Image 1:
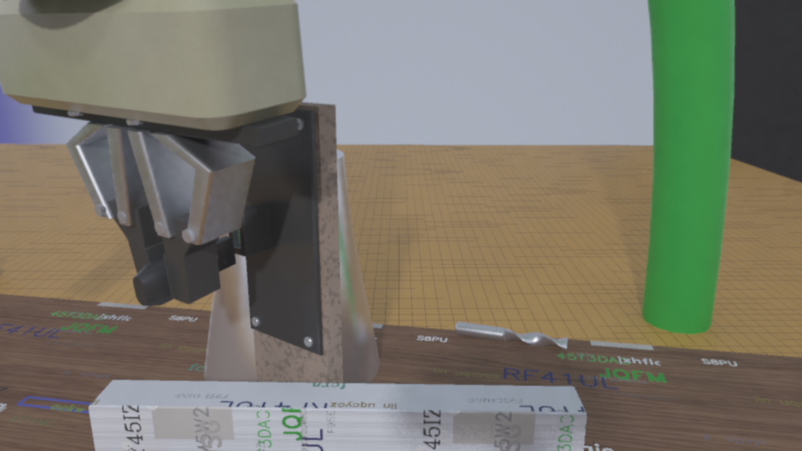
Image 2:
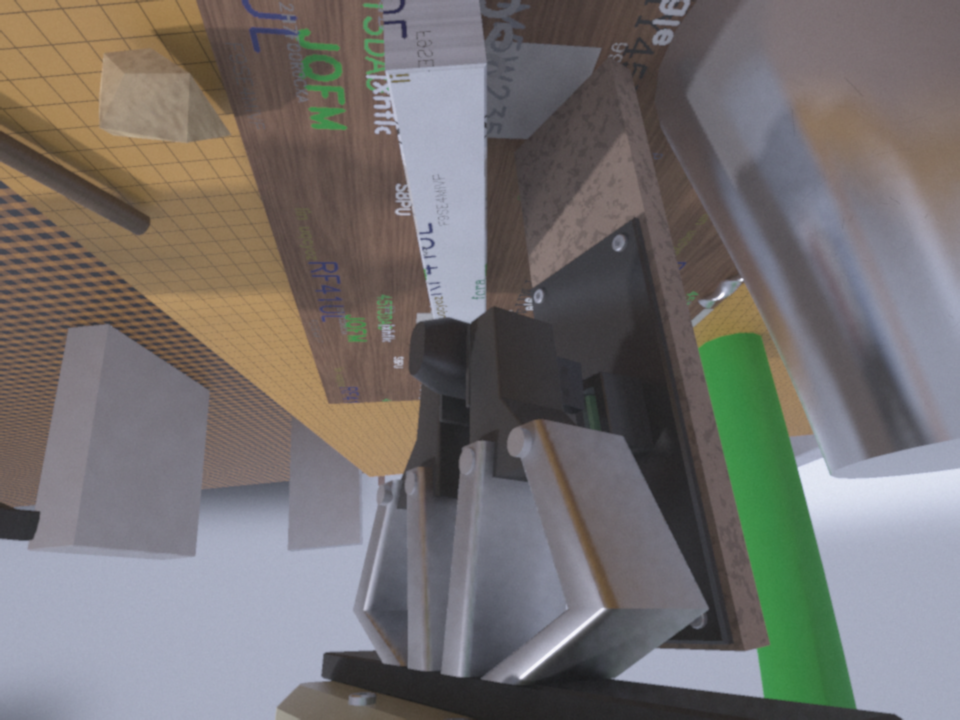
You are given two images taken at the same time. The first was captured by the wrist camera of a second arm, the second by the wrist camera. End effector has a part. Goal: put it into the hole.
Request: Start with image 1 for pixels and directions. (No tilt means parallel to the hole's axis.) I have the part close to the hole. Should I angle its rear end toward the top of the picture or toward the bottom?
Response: Top
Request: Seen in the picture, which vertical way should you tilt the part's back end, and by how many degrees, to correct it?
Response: Up, 6°
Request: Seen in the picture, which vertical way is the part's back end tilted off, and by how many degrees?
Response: Down, 6°
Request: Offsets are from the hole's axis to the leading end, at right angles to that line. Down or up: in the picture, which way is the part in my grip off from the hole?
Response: down
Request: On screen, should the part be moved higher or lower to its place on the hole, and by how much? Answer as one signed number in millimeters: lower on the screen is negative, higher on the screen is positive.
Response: +5.5 mm
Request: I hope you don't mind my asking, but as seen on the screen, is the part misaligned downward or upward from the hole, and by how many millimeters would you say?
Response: Downward, 5.5 mm
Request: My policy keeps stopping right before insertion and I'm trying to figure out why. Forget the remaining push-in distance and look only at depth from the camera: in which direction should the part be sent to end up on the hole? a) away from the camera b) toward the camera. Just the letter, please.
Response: b
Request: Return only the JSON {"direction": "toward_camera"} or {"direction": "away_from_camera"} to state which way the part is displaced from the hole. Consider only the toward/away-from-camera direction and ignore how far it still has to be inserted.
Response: {"direction": "away_from_camera"}
